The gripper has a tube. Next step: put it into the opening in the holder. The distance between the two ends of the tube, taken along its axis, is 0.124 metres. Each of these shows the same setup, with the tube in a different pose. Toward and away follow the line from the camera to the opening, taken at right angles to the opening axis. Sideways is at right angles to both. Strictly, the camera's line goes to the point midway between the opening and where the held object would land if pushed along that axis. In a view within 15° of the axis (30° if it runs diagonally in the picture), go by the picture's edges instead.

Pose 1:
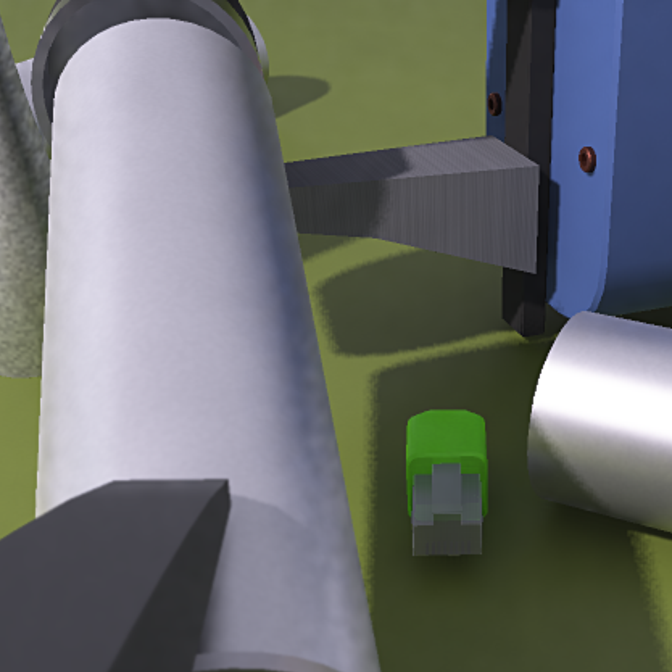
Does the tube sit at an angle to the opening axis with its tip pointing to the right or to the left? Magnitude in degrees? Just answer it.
Left, 0.6 deg

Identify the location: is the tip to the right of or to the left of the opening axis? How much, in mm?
Right, 3 mm

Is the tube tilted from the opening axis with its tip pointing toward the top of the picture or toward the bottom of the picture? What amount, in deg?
Up, 14.0 deg

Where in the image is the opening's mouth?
(151, 97)

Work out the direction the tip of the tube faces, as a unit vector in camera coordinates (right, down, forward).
[-0.22, -0.69, 0.68]

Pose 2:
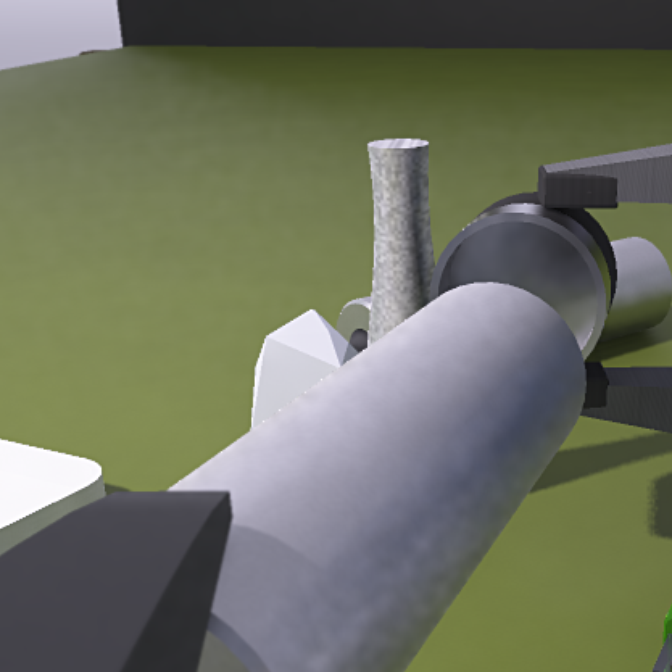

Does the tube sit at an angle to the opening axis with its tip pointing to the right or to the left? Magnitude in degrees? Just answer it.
Right, 6.1 deg

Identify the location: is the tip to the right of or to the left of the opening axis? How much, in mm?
Right, 3 mm

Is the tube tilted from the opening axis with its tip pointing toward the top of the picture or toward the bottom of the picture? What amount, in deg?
Up, 0.3 deg

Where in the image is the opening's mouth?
(516, 302)

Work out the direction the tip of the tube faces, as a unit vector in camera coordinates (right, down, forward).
[0.26, -0.35, 0.90]

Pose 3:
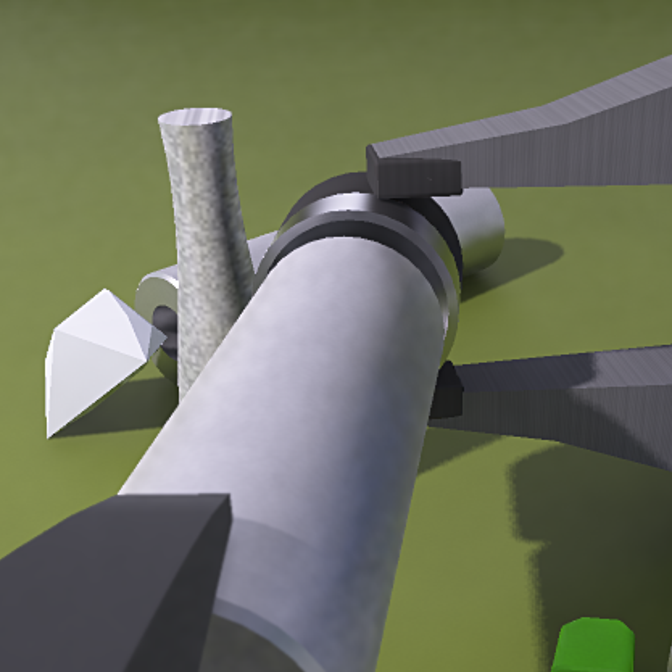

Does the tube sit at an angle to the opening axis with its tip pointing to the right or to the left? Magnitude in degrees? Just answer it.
Right, 1.9 deg

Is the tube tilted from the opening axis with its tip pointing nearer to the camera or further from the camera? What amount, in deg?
Further, 1.0 deg

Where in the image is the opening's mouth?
(354, 312)

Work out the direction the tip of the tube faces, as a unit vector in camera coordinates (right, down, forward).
[0.02, -0.42, 0.91]

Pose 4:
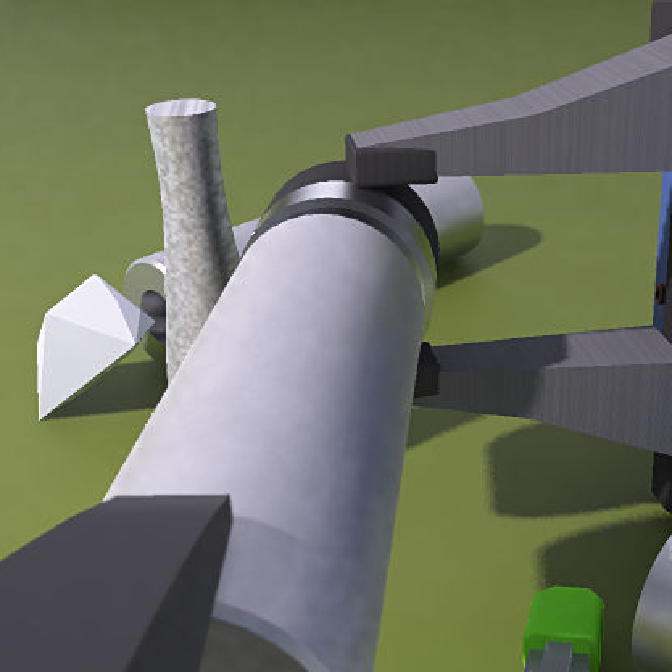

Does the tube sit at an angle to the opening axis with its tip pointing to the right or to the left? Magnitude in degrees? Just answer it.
Right, 0.2 deg

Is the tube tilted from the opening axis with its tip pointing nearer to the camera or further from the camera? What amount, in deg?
Further, 0.1 deg

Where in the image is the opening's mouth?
(335, 295)

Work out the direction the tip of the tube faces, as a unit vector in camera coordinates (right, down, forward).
[-0.02, -0.46, 0.89]

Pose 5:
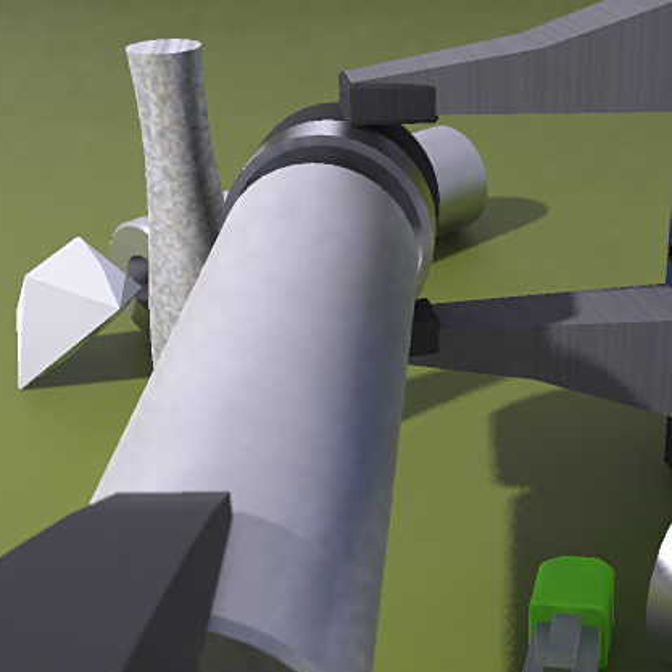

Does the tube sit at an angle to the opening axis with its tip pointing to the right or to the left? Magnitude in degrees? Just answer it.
Left, 2.2 deg

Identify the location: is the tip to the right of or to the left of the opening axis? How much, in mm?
0 mm

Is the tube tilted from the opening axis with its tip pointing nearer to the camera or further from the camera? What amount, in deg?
Nearer, 4.1 deg

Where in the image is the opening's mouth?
(327, 242)

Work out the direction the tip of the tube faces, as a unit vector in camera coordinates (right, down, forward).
[-0.02, -0.53, 0.85]

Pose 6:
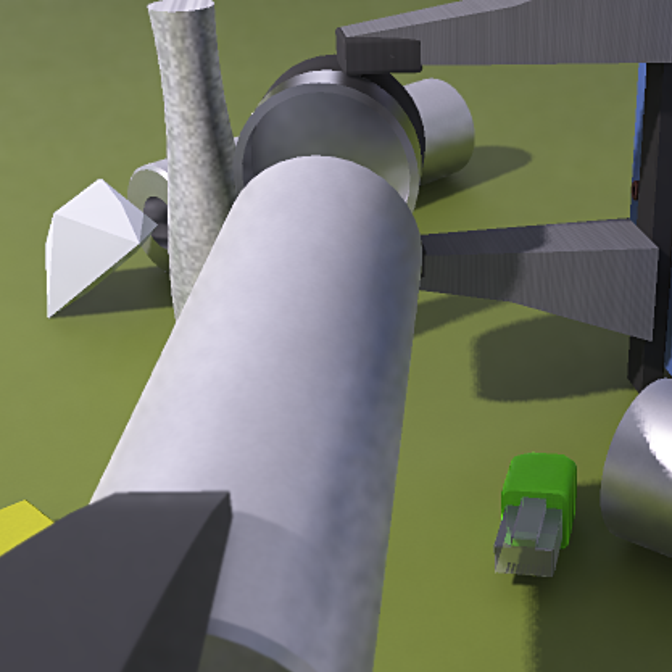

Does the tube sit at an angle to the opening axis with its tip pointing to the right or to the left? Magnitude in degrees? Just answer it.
Left, 1.4 deg

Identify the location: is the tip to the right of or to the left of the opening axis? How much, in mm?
Right, 5 mm

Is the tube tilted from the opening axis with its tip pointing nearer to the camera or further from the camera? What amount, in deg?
Nearer, 3.3 deg

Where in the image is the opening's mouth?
(326, 177)

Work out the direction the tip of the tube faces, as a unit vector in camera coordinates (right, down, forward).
[-0.01, -0.54, 0.84]
